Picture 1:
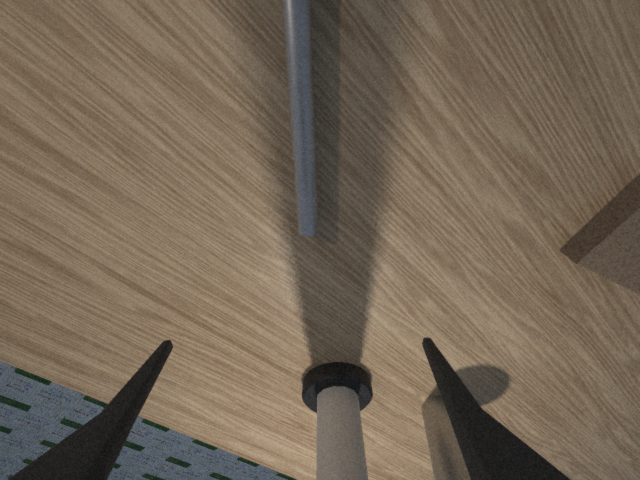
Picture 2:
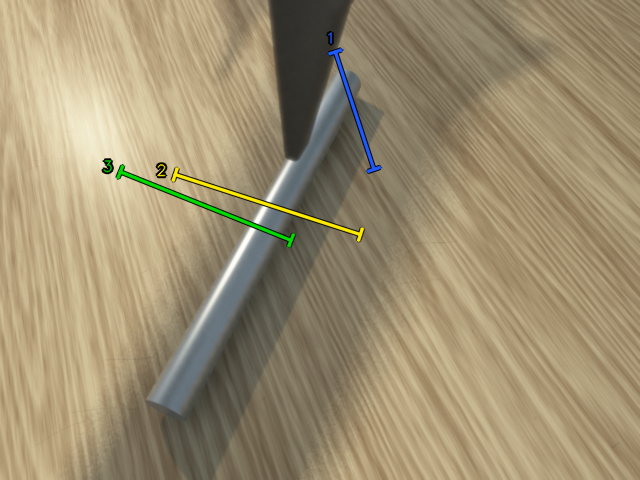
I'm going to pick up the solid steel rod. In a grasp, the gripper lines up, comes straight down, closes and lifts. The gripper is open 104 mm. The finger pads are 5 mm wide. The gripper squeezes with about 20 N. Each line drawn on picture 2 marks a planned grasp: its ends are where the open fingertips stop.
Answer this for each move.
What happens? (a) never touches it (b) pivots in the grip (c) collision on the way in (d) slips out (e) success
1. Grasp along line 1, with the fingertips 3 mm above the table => d
